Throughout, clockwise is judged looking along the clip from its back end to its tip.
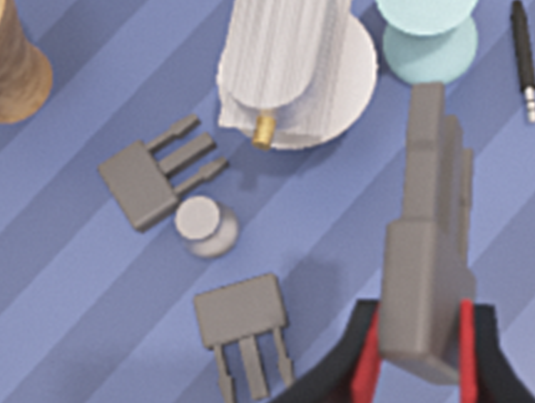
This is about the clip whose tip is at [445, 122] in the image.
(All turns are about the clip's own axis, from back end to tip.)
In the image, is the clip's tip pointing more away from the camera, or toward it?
Away
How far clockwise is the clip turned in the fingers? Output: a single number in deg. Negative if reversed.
-14
